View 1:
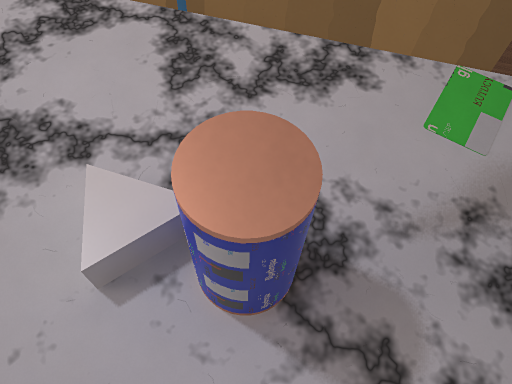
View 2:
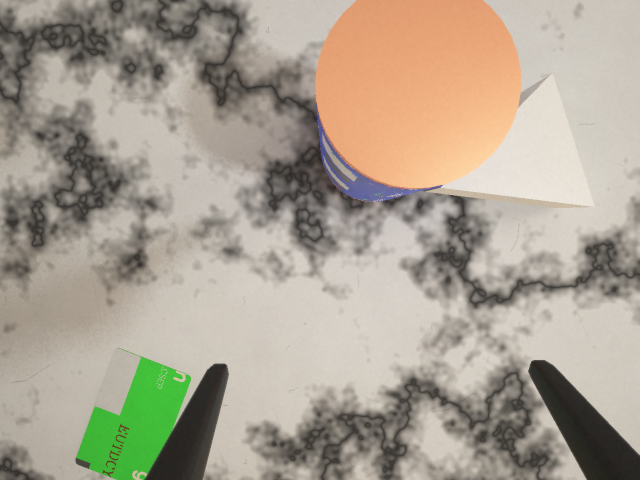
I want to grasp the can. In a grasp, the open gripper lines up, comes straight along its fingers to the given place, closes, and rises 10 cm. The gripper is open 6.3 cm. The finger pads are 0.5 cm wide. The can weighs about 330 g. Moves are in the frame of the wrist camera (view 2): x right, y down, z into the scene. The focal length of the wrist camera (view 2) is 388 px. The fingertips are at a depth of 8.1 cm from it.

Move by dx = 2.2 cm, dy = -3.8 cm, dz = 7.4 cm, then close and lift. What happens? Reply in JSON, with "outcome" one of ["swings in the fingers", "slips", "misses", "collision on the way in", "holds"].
{"outcome": "misses"}

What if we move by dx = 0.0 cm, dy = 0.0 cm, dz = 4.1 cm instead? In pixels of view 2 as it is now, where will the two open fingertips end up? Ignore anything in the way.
(258, 326) and (458, 323)

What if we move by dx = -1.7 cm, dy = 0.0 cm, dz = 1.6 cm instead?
(176, 348) and (426, 345)

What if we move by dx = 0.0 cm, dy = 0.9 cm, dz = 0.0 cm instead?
(227, 414) and (528, 411)

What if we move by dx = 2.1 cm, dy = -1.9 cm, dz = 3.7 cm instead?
(326, 266) and (534, 263)
